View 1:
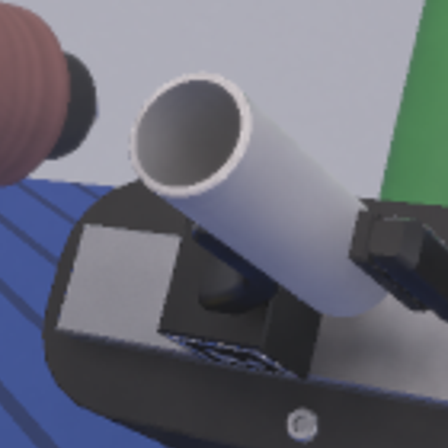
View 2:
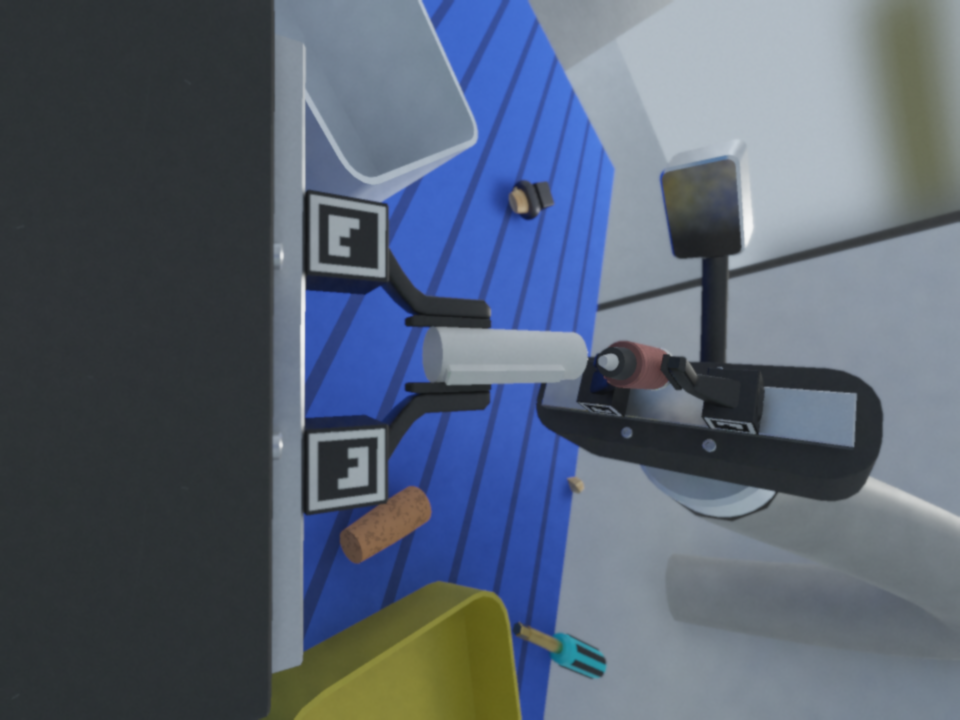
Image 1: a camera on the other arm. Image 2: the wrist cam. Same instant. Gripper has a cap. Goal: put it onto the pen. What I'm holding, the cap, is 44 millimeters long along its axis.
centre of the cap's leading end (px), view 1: [187, 132]
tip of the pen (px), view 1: [85, 110]
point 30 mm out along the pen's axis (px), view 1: [253, 138]
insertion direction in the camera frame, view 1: [-0.69, -0.09, -0.72]
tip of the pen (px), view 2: [603, 360]
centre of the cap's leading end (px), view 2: [572, 356]
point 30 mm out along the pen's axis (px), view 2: [547, 352]
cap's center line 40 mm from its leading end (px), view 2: [448, 354]
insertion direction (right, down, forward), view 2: [0.71, 0.08, 0.70]
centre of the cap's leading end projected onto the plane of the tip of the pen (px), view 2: [601, 360]
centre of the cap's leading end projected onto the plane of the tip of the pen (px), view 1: [86, 116]
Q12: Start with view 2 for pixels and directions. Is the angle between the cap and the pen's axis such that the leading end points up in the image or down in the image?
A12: up
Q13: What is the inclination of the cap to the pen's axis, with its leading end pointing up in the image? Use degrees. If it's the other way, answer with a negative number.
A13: +6
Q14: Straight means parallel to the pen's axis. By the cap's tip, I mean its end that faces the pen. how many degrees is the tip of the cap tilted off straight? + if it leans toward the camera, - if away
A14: +16°
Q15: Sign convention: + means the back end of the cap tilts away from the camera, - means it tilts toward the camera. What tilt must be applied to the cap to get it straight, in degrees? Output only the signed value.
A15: -16
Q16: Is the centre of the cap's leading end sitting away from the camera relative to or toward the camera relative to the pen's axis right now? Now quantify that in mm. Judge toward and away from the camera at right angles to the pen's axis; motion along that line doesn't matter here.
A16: away, 0.6 mm
